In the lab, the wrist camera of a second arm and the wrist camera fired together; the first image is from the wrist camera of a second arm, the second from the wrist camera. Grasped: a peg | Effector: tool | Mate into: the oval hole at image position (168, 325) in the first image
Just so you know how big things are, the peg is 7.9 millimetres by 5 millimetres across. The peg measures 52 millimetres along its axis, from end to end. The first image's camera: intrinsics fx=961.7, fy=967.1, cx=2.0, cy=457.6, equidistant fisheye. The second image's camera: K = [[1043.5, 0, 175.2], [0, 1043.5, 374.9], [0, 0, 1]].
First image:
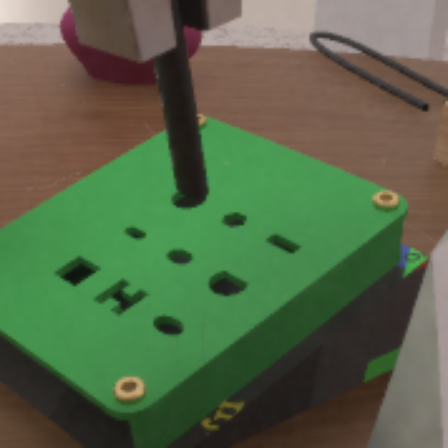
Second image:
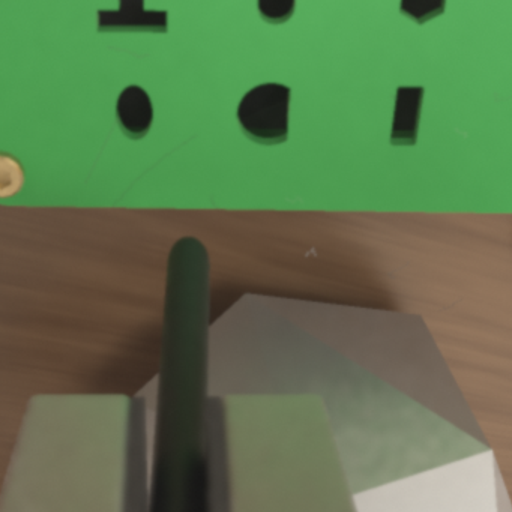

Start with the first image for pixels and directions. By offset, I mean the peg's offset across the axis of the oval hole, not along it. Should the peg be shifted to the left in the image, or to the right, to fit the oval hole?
It should be shifted to the left.

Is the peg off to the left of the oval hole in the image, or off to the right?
It's off to the right.

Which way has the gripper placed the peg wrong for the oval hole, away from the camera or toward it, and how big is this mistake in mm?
Away from the camera, 1.7 mm.

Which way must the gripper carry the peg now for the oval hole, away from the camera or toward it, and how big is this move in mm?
Toward the camera, 1.7 mm.
